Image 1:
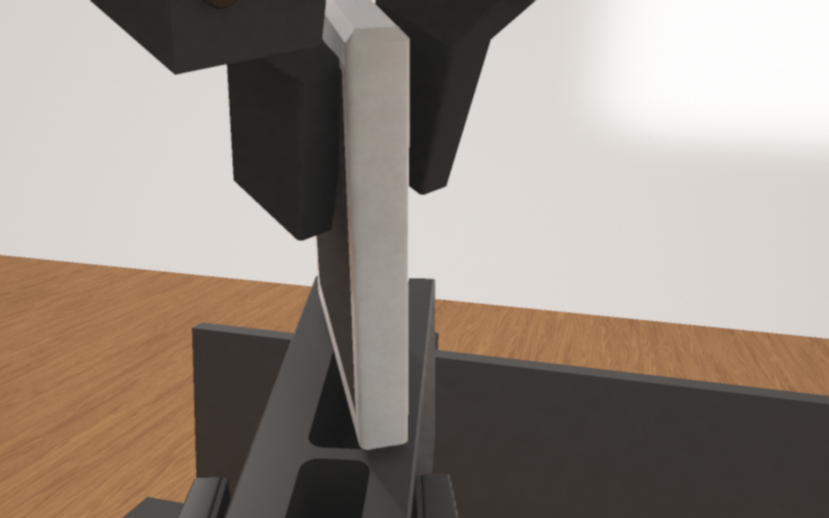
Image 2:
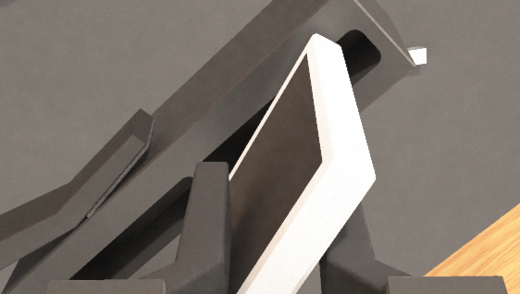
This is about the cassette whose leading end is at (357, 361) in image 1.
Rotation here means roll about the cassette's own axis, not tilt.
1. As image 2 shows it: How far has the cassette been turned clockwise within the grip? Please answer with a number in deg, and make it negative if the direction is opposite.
29.2
